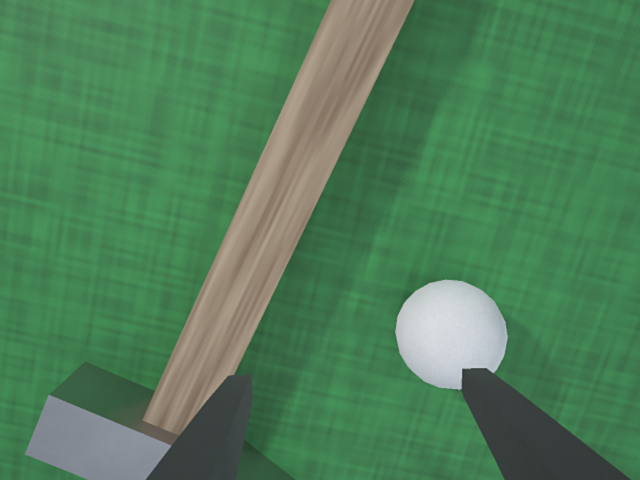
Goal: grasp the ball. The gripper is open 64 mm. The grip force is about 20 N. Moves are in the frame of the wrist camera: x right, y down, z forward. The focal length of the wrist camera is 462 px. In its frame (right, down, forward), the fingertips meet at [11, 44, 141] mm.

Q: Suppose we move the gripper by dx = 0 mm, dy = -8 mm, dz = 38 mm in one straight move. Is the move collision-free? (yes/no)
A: no

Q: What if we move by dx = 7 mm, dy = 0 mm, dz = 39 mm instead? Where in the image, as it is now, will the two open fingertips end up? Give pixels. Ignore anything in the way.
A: [284, 354] and [449, 349]

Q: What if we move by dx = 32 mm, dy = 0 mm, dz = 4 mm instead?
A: [355, 381] and [559, 375]
